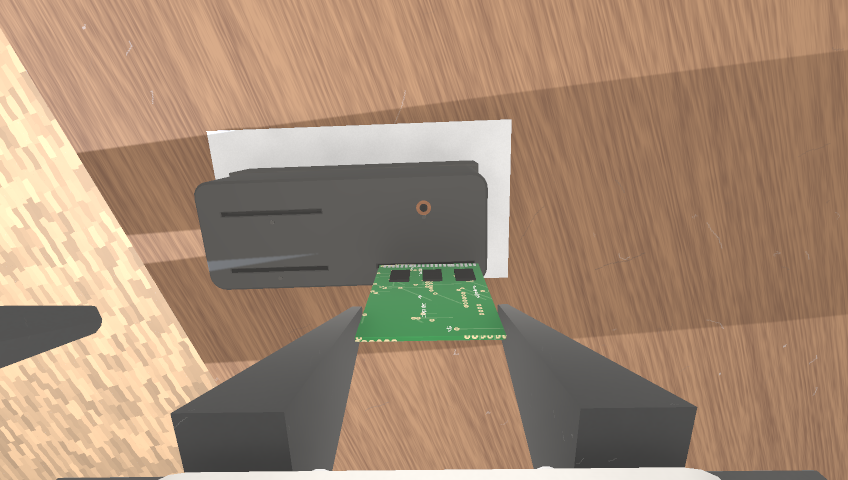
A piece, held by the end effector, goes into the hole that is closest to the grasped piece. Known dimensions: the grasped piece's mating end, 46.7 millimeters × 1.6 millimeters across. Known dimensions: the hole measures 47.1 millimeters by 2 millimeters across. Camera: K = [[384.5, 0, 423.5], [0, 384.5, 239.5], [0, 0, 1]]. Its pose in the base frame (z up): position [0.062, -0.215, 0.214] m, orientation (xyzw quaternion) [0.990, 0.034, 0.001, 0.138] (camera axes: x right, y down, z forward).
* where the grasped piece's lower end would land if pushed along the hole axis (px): [428, 263]

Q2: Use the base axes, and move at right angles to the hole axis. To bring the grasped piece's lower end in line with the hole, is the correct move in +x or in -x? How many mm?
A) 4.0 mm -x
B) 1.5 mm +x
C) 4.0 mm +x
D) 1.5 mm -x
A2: D
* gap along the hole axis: 2.6 mm
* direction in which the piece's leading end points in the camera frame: [0.01, -0.27, 0.96]

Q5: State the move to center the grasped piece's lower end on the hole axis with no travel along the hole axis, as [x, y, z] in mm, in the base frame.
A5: [-1.5, -0.7, 0.0]
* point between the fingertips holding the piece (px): [429, 314]

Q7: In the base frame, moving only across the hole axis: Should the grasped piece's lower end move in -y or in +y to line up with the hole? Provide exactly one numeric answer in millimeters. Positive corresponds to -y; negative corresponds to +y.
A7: 0.7

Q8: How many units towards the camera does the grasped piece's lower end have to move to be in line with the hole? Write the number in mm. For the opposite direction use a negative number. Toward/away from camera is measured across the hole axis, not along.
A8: -0.6
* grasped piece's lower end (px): [428, 265]

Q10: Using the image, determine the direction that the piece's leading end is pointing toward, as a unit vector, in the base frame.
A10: [0.00, 0.00, -1.00]

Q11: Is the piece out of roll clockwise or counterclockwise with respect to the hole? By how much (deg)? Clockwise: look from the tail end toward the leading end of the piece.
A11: 1° clockwise

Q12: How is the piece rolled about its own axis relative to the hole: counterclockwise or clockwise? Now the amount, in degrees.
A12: 1° clockwise
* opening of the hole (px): [425, 264]
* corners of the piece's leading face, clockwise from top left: [380, 264], [477, 263], [477, 266], [380, 268]
